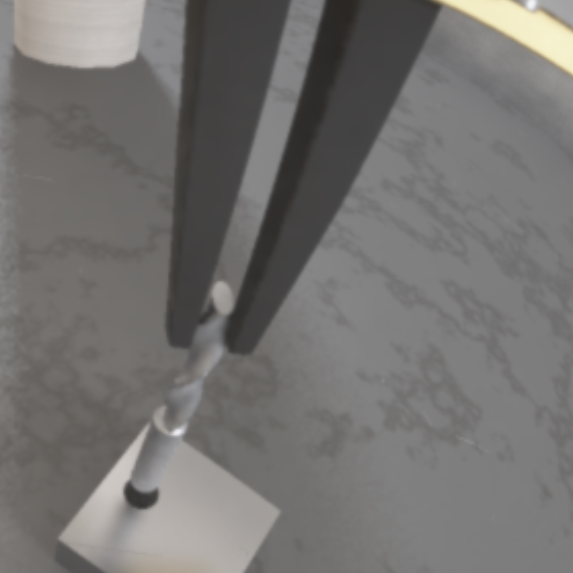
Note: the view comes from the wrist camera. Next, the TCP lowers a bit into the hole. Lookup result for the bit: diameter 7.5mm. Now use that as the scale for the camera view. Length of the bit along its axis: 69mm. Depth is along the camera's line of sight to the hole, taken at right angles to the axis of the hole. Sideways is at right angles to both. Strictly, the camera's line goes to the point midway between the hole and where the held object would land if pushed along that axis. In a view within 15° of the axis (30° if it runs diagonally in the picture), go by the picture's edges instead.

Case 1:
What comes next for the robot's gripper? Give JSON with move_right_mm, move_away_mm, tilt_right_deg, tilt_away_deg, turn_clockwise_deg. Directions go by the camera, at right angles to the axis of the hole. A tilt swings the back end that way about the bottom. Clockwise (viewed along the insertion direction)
{"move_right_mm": 0.7, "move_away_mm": 0.4, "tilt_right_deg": 0, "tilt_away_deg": 0, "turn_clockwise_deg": 0}
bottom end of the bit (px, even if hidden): (144, 480)
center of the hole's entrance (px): (141, 492)
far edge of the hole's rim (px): (148, 477)
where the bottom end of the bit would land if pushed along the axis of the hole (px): (138, 492)
